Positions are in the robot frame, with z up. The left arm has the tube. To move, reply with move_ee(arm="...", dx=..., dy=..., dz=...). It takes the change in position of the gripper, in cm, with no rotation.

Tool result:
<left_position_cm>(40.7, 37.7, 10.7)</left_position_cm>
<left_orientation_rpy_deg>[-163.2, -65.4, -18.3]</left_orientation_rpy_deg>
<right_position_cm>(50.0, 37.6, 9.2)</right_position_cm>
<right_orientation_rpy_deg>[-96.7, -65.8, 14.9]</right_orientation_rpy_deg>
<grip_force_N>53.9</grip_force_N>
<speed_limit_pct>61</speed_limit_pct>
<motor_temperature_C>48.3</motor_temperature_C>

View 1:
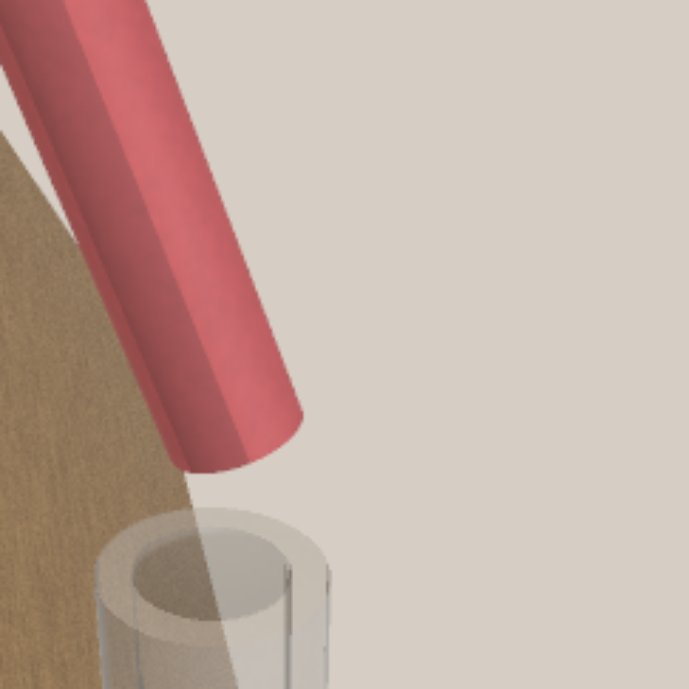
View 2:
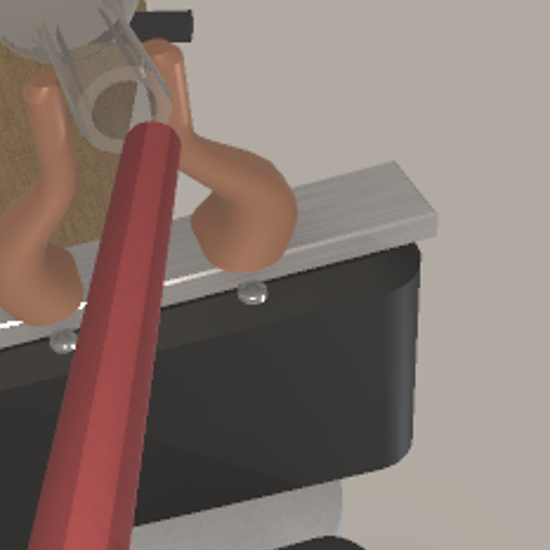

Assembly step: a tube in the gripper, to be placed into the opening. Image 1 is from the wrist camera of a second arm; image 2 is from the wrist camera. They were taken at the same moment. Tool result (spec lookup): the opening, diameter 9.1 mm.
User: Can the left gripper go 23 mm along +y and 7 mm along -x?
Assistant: move_ee(arm="left", dx=-0.7, dy=2.3, dz=0.0)
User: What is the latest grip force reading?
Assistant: 53.9 N
